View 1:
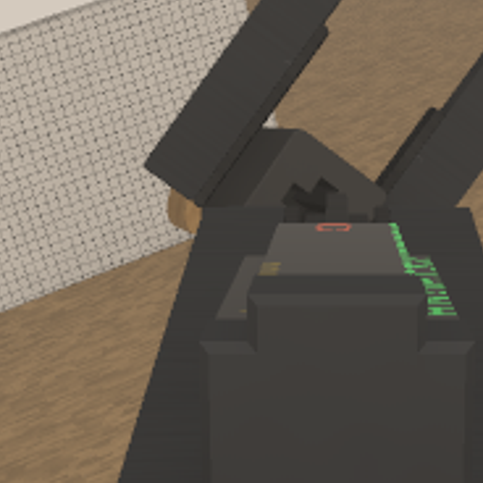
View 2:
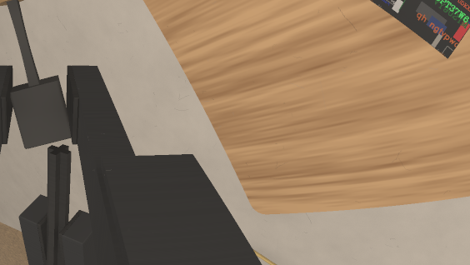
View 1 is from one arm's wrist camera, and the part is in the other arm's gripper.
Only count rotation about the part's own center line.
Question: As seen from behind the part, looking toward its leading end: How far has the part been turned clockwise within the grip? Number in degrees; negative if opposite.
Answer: 2
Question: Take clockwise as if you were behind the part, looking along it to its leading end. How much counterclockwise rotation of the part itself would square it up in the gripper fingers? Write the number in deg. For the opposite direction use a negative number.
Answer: 2
